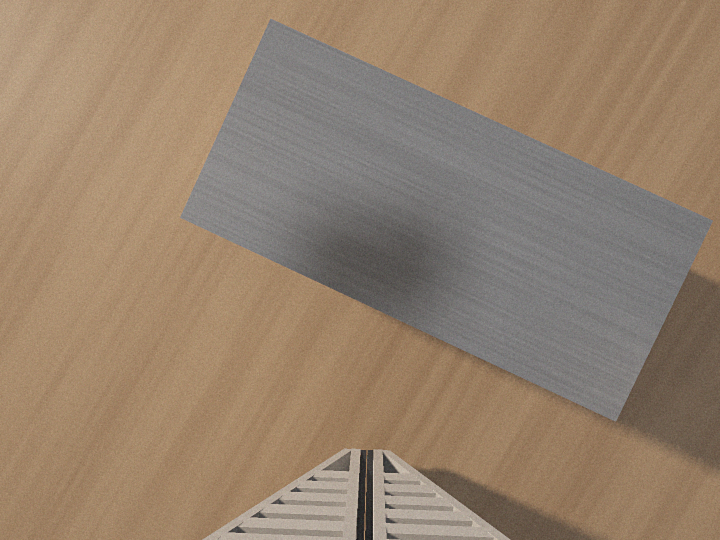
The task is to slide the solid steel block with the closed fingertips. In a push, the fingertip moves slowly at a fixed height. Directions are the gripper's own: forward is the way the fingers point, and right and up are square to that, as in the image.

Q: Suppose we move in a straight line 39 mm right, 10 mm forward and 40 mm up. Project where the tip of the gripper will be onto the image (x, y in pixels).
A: (548, 292)

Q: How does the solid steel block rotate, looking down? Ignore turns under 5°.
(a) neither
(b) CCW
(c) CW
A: b
